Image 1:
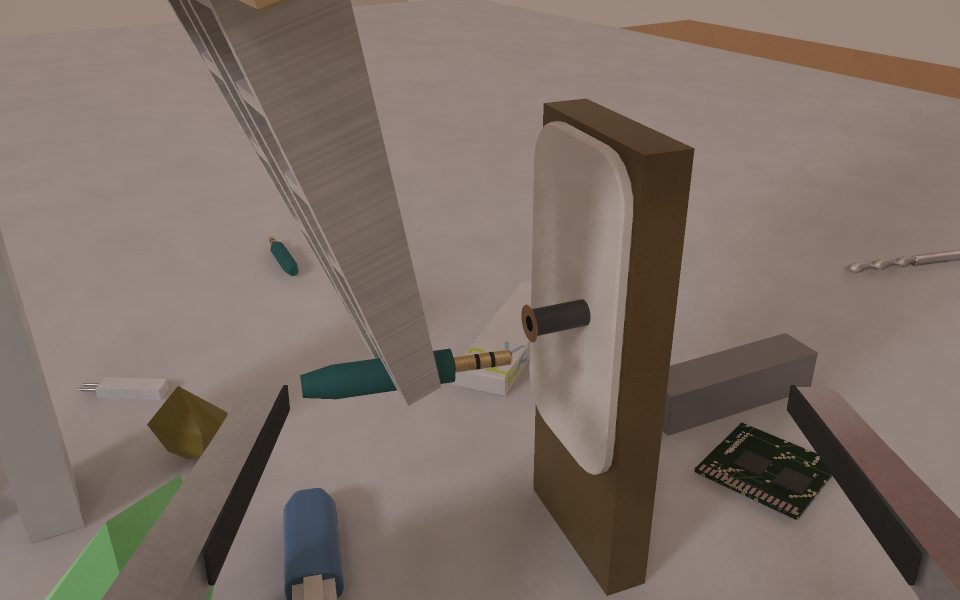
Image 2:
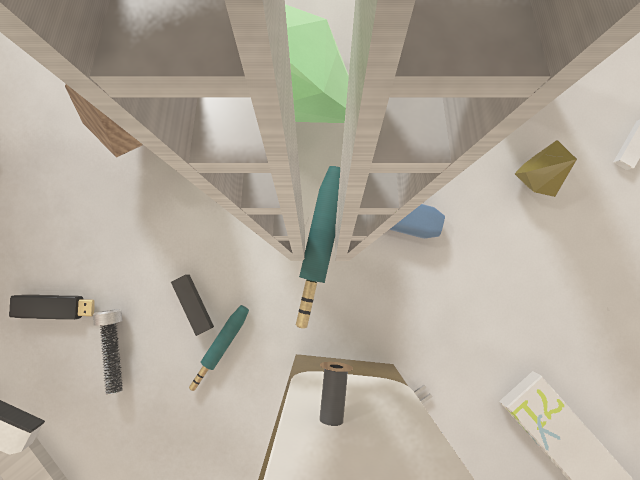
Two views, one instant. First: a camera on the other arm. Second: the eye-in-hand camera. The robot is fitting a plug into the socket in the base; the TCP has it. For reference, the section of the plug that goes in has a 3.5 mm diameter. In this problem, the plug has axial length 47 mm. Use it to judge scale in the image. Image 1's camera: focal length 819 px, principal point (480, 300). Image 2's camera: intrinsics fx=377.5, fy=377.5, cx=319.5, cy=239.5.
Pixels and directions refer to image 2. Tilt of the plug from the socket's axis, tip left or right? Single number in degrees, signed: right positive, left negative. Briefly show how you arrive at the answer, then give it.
Tip at (301, 327)
30 mm back along its center line: (324, 226)
If it were straight, that would be at (311, 224)
The difference has a component of 12.9 px right
At about 3.42 px/mm, that's 12.9 / 3.42 = 3.8 mm
Its rear end leans asin(3.8 / 30) = 7° that way, so its tip points left
So: -7
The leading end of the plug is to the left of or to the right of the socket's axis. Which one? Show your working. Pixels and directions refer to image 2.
Tip at (301, 327), socket at (336, 366)
Gap along the axis ≈ 9.7 mm
Pushed straight in, it lands at (297, 361)
Its miss has a component of 39.0 px left
Scale that way ≈ 3.51 px/mm
Offset = 39.0 / 3.51 = 11.1 mm
So: Left
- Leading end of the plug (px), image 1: (511, 356)
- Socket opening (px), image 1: (529, 323)
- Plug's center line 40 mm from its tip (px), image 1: (336, 381)
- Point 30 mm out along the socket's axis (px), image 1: (412, 347)
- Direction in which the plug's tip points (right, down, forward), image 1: [0.97, -0.12, 0.22]
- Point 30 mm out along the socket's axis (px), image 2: (346, 261)
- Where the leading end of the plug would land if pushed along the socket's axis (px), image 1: (549, 348)
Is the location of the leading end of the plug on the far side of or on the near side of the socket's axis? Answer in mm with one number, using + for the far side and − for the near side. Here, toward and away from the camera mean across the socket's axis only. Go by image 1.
-8.8
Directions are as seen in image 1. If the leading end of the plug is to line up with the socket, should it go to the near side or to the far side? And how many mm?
Far side, 8.8 mm
